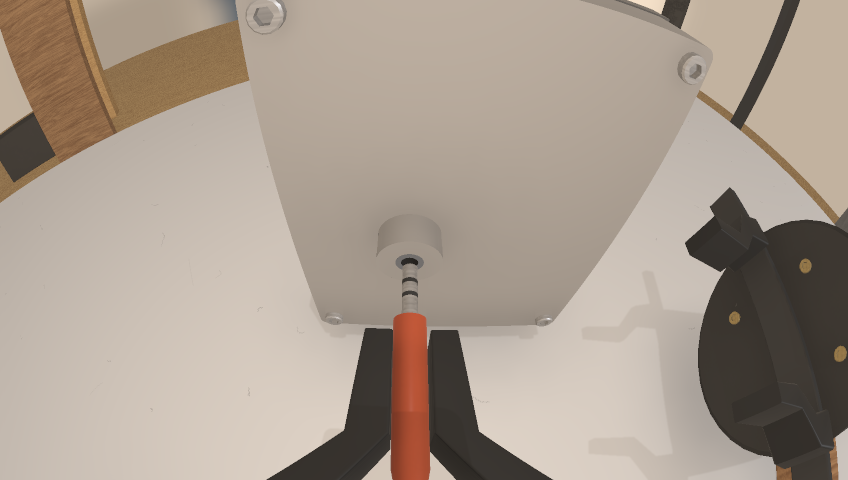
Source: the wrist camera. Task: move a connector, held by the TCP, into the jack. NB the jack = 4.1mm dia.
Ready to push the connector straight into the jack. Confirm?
Yes. It's lined up and straight, so push it straight in.
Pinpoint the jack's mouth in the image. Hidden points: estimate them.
x=409, y=262
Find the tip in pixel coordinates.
x=409, y=266
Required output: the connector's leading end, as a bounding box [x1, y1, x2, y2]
[404, 263, 415, 269]
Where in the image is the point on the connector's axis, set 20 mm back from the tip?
x=409, y=346
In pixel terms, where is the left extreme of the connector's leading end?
x=404, y=266
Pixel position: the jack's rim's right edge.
x=418, y=262
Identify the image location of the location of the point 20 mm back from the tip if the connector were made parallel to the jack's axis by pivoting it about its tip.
x=409, y=346
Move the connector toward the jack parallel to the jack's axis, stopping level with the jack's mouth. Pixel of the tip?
x=410, y=262
